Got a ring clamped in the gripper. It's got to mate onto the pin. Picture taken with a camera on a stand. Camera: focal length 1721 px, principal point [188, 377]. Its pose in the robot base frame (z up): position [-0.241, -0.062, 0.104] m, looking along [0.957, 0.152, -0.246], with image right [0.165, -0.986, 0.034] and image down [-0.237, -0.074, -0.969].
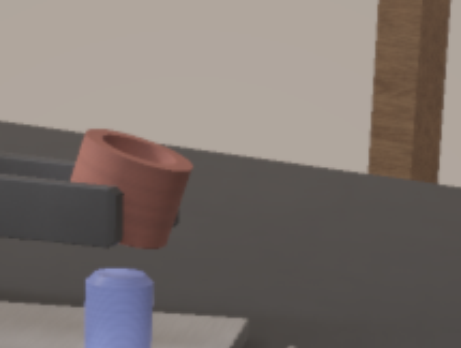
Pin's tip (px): [119, 273]
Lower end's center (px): [114, 227]
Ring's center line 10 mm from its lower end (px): [127, 187]
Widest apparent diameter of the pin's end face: 51 px
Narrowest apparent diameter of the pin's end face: 10 px
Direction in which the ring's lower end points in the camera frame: [-0.32, 0.89, 0.32]
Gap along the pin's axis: 10.8 mm
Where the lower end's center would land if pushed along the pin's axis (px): [112, 272]

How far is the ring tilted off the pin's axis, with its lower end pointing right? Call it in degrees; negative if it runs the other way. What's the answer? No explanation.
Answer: -16

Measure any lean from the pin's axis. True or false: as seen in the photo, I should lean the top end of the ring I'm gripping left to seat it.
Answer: True

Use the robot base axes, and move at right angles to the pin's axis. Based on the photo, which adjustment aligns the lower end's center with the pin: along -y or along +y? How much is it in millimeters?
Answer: -y, 1.6 mm

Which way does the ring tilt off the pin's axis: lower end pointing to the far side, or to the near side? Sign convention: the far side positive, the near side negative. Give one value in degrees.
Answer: 6

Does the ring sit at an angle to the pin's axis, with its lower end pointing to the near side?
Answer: No

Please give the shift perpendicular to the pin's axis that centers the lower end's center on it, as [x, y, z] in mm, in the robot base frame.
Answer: [0.1, -1.6, 0.0]

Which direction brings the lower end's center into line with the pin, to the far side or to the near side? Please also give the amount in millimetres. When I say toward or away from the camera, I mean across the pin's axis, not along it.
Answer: Hard to tell from this view: probably between 4.0 mm to the near side and 8.0 mm to the far side. A closer look or another angle would help.

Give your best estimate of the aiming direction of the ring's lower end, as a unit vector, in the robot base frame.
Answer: [0.05, 0.30, -0.95]

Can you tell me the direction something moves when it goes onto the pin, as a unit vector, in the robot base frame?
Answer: [0.00, 0.00, -1.00]
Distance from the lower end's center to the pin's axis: 1.6 mm
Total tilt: 17°
